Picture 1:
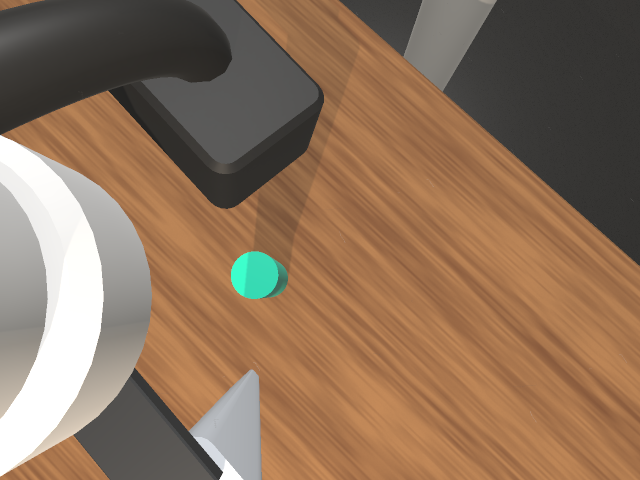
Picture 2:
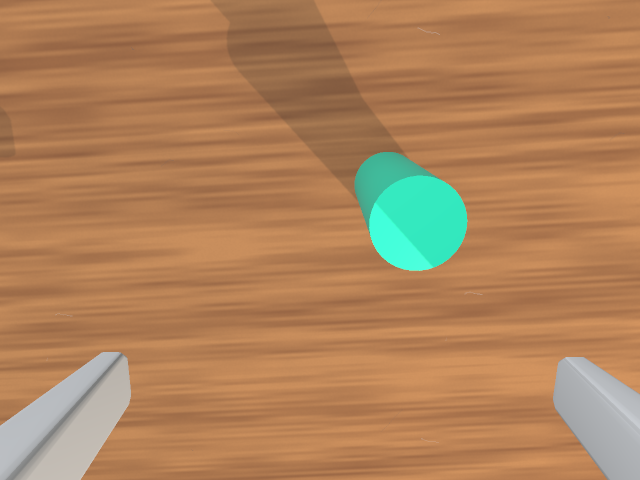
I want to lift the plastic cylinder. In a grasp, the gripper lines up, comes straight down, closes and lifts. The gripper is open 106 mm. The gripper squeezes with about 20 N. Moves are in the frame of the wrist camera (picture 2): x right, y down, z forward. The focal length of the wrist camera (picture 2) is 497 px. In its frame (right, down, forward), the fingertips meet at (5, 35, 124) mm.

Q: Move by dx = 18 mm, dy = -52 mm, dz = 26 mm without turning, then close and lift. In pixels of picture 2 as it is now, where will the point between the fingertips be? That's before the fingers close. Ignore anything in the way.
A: (399, 182)

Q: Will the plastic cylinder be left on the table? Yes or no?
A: No
